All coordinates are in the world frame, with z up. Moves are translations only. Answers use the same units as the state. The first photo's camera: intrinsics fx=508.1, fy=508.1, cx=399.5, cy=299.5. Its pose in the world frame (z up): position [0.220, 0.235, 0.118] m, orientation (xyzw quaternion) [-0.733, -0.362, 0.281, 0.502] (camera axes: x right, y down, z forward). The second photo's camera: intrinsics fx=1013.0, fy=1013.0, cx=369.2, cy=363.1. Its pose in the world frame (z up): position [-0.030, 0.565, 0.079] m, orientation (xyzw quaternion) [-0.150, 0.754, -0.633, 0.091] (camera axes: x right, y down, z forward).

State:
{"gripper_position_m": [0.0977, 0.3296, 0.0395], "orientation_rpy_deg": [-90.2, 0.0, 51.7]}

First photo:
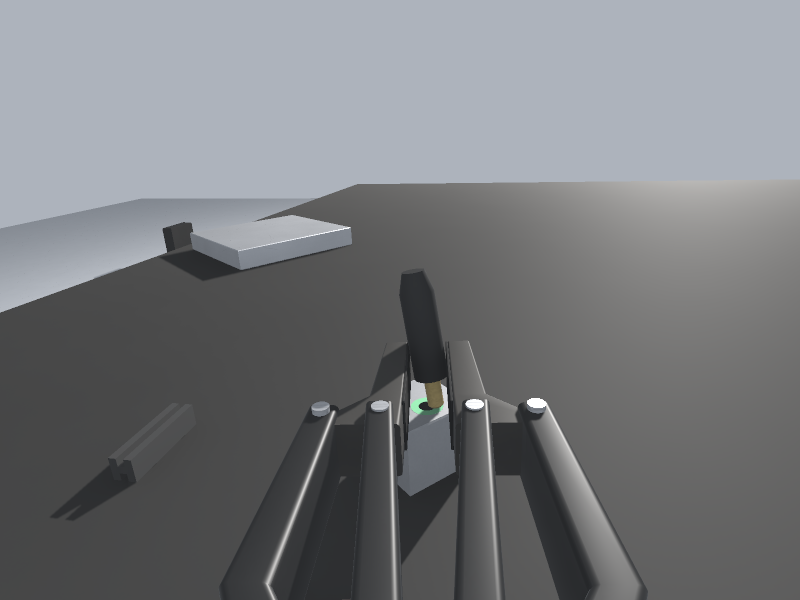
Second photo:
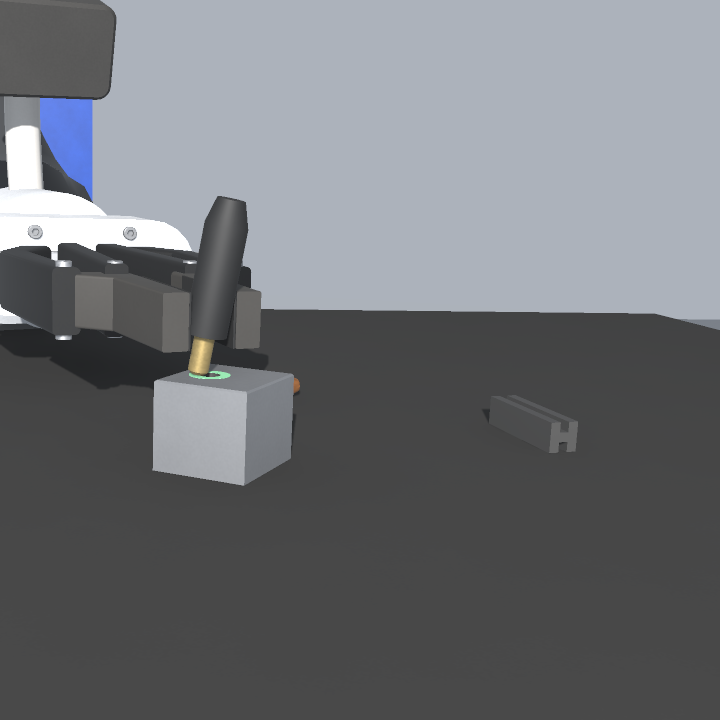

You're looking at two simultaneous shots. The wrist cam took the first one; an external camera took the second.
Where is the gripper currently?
[0.0977, 0.3296, 0.0395]
